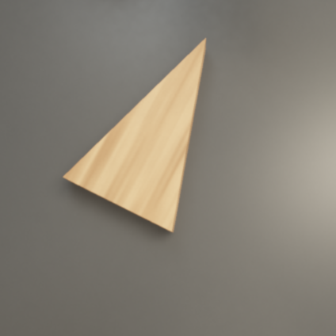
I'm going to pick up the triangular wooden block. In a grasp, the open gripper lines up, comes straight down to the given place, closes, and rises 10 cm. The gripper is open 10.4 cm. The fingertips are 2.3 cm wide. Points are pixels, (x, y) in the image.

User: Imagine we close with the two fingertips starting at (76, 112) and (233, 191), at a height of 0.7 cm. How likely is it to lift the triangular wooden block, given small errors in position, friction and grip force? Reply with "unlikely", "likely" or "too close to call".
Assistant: likely
